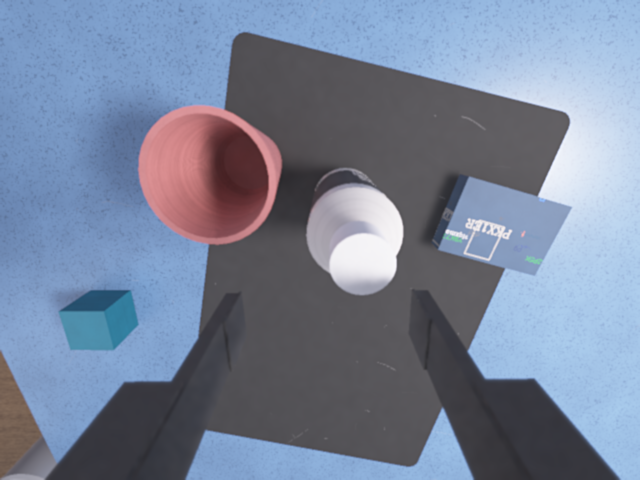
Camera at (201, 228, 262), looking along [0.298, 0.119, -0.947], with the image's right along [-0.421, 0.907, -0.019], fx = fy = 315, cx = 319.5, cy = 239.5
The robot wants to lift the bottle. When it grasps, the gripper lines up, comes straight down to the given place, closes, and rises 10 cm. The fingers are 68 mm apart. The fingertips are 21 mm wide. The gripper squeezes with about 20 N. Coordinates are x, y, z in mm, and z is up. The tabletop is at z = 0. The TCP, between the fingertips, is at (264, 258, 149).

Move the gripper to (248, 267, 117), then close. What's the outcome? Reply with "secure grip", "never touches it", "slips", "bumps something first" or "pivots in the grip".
secure grip

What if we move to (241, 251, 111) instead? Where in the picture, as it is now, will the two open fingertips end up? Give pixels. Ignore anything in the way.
(265, 230) and (401, 228)

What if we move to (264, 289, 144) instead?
(312, 333) and (468, 331)

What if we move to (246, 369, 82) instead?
(441, 300) and (549, 298)

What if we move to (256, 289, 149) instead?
(319, 326) and (485, 324)
